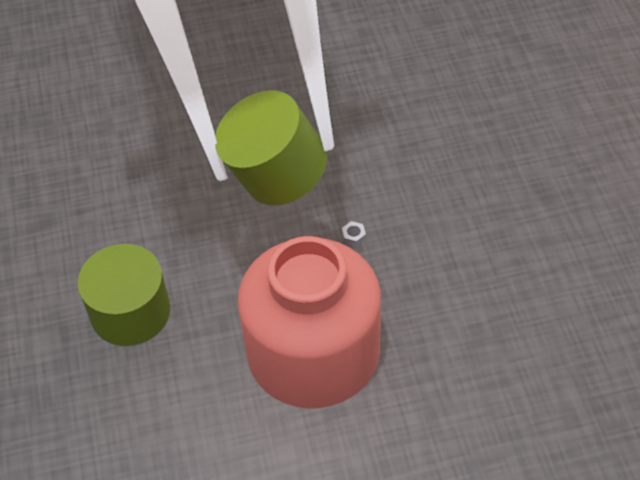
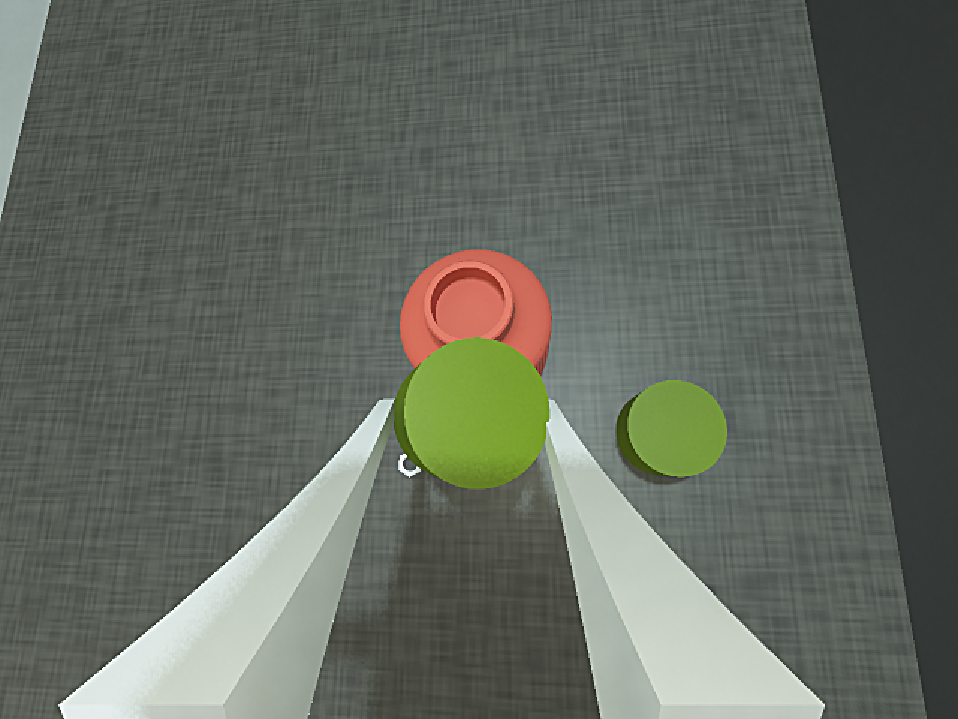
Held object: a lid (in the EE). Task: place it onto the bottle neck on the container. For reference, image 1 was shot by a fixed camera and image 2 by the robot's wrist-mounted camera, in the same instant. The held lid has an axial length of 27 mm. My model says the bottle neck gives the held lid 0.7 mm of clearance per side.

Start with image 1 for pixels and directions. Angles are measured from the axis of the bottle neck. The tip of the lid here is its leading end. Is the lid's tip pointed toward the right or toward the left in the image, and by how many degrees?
Toward the right, 22°
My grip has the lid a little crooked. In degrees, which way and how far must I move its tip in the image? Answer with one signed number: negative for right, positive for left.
22°
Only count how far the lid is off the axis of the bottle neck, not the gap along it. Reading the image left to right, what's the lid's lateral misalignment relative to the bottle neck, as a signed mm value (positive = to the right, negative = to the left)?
-4.6 mm
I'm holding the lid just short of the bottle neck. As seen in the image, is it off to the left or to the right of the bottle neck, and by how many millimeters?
To the left, 4.6 mm
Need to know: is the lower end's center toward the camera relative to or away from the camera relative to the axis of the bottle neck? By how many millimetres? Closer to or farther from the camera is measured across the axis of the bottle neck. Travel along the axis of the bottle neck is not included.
38.5 mm away
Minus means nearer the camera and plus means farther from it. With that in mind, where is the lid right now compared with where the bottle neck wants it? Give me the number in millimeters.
+38.5 mm
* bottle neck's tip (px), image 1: [306, 267]
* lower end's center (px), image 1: [286, 168]
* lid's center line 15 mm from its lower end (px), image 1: [269, 146]
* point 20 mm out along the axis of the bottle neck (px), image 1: [304, 237]
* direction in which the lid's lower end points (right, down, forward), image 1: [0.40, 0.51, 0.76]
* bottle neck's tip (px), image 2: [467, 302]
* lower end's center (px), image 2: [455, 415]
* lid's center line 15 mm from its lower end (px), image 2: [467, 413]
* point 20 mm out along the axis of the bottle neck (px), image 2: [458, 280]
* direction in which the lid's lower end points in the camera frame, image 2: [-0.26, 0.14, 0.95]
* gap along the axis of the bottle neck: 14.2 mm
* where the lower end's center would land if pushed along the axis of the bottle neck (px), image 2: [462, 420]
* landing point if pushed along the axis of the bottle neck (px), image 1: [288, 190]
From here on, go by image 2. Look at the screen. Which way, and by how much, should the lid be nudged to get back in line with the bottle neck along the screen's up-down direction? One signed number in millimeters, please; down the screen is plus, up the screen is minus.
-38.7 mm
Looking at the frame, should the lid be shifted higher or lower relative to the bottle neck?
Higher
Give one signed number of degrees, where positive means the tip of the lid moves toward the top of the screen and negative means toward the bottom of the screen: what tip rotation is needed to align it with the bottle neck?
-4
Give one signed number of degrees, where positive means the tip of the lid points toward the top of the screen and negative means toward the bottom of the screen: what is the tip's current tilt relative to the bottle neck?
4
